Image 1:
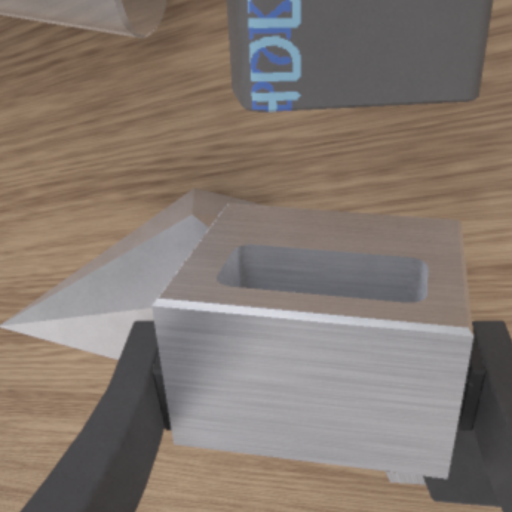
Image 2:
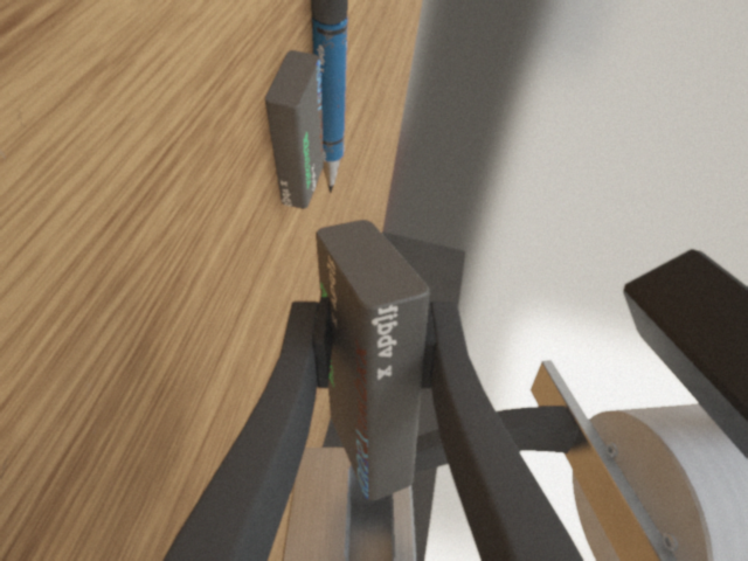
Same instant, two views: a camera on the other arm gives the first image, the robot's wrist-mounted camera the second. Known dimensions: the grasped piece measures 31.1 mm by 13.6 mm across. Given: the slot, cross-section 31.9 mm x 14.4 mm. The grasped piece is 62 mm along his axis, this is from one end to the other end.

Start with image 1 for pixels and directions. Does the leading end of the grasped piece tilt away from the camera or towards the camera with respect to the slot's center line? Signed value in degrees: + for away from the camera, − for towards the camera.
0

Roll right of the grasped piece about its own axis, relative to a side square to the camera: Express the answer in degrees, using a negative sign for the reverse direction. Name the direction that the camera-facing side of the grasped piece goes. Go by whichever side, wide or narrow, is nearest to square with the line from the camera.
18

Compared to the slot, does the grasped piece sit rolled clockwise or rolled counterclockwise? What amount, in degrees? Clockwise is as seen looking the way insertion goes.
Counterclockwise, 23°

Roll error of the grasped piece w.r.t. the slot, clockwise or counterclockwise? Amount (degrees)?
Counterclockwise, 23°

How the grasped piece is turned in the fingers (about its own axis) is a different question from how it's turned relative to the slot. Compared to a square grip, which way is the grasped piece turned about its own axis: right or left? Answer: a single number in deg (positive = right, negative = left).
23

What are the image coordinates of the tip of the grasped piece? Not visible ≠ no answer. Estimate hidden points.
x=354, y=95

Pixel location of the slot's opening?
x=324, y=271

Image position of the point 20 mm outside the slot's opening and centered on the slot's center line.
x=326, y=144

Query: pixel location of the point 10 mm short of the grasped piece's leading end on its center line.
x=357, y=11

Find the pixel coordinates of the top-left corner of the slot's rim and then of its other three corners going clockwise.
x=237, y=243, x=427, y=258, x=427, y=304, x=211, y=285

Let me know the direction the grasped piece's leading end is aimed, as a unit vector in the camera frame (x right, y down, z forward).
[-0.01, 0.85, 0.53]

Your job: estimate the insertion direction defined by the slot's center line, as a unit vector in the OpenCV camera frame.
[-0.01, 0.85, 0.53]

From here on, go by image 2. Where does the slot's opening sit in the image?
x=370, y=509

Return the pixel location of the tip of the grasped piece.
x=369, y=445

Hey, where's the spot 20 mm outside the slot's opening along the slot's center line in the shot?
x=369, y=471

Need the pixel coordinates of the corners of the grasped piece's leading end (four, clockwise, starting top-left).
x=329, y=412, x=369, y=399, x=414, y=483, x=368, y=502

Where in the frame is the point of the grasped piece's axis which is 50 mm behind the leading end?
x=368, y=304

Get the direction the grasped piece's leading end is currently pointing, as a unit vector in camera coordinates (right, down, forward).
[-0.01, 0.81, 0.59]

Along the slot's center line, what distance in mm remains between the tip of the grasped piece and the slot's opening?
26.7 mm

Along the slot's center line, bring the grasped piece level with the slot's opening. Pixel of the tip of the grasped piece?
x=369, y=498

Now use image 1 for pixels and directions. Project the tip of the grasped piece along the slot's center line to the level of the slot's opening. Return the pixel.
x=346, y=272

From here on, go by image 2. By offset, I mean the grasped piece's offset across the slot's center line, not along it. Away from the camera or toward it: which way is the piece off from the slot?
away

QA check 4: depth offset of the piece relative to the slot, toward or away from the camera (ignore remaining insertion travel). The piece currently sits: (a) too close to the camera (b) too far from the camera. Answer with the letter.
b
